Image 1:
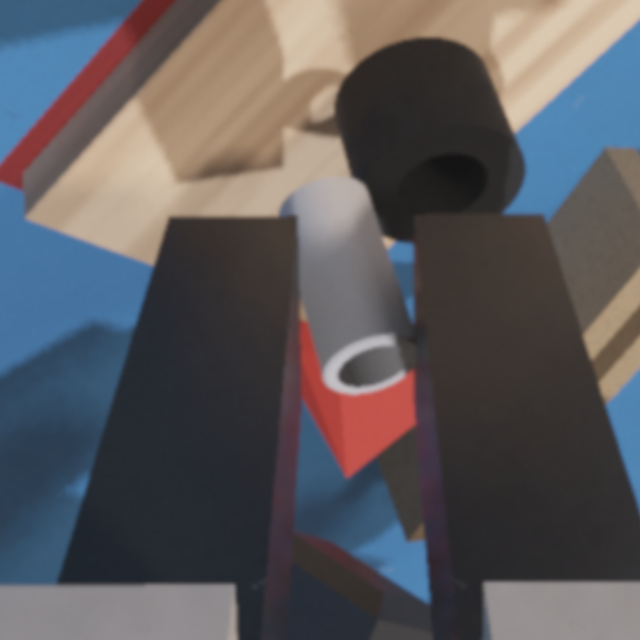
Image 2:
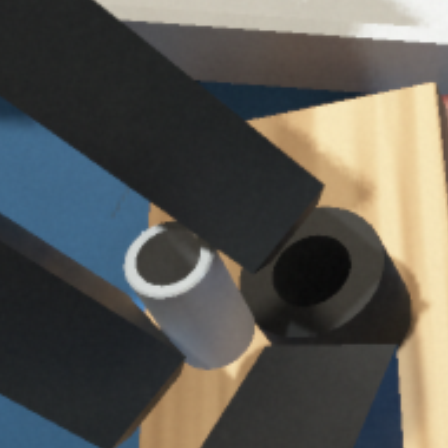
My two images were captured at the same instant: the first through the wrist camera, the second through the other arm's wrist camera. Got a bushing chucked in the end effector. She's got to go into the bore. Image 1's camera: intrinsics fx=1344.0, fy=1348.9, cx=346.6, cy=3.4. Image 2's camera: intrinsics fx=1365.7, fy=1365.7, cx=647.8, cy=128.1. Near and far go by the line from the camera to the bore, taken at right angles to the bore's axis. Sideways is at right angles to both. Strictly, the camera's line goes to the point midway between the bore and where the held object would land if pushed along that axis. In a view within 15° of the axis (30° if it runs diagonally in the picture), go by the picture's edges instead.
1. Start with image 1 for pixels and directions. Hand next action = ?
Swing the bushing's back end 3° left and 5° towards the camera, pivoting on its tip. Shift the bushing 11.1 mm right and 4.2 mm away from the camera. Then slide it straight in.
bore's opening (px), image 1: [442, 186]
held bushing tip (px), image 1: [323, 206]
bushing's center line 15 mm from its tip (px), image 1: [368, 349]
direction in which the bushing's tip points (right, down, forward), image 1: [-0.26, -0.68, 0.68]
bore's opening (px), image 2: [311, 270]
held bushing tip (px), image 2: [214, 332]
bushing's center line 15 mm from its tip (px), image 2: [173, 265]
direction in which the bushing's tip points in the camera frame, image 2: [0.01, 0.56, 0.83]
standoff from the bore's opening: 1.8 mm
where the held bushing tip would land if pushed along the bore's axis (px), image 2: [221, 340]
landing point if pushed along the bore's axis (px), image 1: [319, 192]
